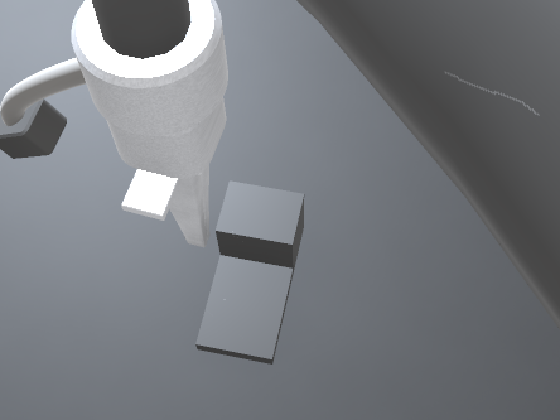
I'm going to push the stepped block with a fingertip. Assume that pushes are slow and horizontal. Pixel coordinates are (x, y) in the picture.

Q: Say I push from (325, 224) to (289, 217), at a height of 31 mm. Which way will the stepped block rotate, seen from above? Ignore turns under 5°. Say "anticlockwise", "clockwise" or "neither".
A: anticlockwise
